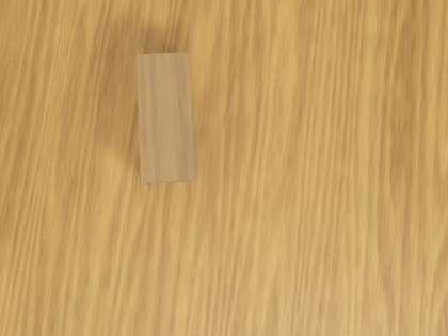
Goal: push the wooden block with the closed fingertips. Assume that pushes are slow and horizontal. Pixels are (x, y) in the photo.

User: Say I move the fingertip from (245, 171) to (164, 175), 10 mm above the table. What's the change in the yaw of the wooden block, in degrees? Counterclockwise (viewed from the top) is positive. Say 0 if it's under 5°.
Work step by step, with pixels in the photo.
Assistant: In the photo, it goes mostly left.
The center of mass is at (165, 121).
The push's line passes below the center of mass.
Pushing left, below the center of mass, turns it clockwise.
Answer: -32
